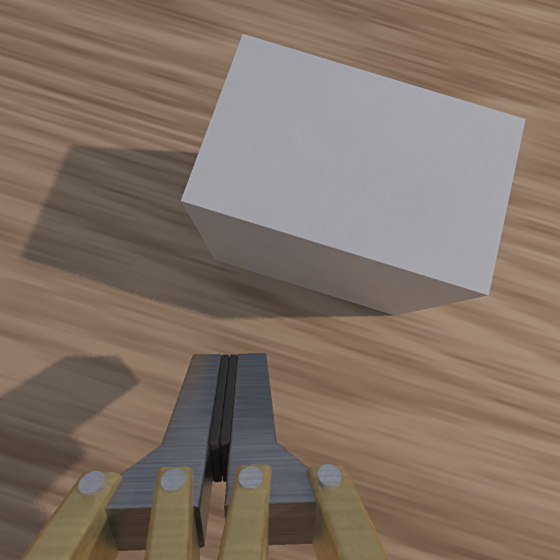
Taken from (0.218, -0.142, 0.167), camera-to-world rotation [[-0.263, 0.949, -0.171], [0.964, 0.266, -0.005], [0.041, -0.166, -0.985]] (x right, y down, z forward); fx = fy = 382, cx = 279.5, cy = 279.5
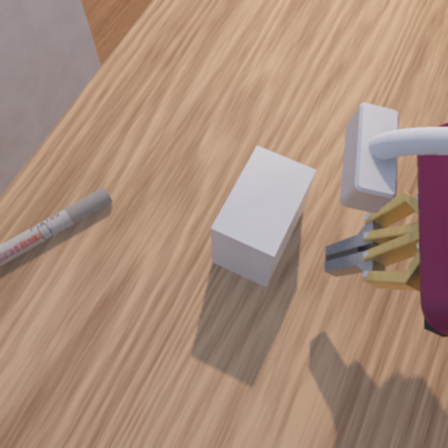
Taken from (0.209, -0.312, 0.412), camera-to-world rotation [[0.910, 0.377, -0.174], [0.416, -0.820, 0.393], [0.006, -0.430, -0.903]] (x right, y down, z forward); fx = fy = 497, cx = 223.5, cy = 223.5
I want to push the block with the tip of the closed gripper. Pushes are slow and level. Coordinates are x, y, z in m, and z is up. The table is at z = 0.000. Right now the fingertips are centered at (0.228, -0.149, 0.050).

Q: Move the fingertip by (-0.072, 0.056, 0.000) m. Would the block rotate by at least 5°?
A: Yes.

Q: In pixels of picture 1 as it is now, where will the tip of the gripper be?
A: (457, 199)

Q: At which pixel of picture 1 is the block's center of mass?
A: (335, 205)
